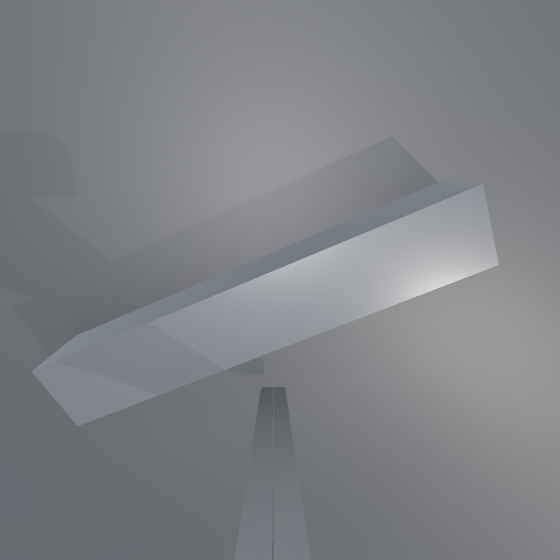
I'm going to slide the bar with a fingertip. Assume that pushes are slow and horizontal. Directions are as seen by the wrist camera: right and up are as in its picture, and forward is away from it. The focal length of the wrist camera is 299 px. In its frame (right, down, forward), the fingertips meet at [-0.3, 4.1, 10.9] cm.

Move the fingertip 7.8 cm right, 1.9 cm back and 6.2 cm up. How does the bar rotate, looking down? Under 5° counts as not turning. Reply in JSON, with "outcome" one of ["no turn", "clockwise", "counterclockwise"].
{"outcome": "no turn"}
